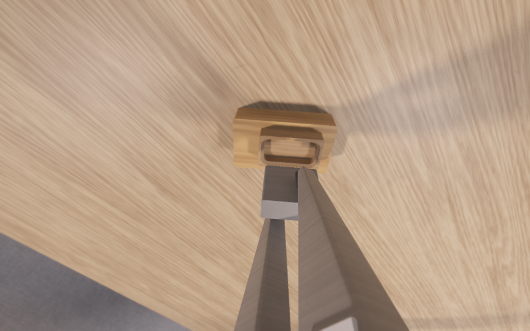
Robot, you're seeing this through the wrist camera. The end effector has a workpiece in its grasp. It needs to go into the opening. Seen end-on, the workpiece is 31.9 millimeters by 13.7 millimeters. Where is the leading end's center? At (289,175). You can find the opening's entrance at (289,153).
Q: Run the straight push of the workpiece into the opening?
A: Yes. It's lined up and straight, so guide it straight in.

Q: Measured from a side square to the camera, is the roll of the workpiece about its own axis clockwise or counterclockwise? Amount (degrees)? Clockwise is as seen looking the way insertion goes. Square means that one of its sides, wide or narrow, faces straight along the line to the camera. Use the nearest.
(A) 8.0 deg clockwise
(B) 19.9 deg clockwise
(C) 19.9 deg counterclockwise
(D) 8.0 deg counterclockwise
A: A

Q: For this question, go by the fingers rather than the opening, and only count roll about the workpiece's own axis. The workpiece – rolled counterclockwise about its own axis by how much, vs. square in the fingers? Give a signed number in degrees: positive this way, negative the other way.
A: 29.4
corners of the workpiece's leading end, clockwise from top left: (265,164), (317,168), (313,185), (263,181)
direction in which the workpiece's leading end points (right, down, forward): [0.07, -0.58, 0.81]
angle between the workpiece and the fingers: 0.2 deg
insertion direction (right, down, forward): [0.06, -0.58, 0.81]
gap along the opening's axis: 23 mm
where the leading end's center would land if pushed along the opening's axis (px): (289,154)
